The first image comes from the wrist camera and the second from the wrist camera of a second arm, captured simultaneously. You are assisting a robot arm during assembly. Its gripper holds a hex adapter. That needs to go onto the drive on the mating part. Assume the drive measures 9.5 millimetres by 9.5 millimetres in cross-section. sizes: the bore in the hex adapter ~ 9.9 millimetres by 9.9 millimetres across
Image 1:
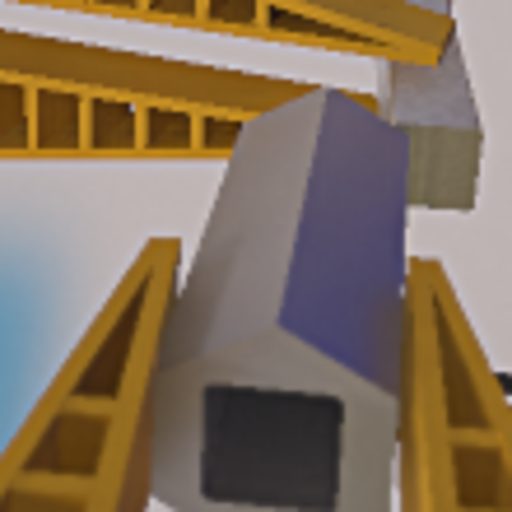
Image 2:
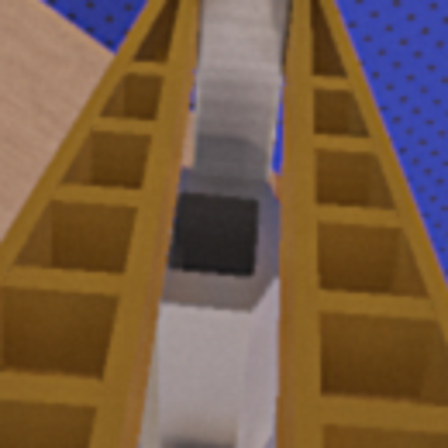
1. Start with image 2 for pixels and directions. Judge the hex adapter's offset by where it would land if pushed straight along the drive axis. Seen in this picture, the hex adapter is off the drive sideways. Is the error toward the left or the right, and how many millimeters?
Toward the left, 1 mm

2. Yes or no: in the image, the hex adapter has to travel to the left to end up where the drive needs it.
No

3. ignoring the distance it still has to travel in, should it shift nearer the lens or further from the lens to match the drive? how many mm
further from the lens, 11 mm

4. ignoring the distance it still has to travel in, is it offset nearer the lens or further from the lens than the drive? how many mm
nearer the lens, 11 mm

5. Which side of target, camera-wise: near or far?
Near.

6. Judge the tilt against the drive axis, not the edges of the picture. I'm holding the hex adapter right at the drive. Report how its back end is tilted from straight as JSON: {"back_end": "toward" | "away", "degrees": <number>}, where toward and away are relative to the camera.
{"back_end": "toward", "degrees": 3.8}

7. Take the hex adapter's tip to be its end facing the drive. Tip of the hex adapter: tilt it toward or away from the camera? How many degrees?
Toward, 3.8°

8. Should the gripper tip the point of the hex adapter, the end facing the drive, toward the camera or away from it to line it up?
Toward the camera
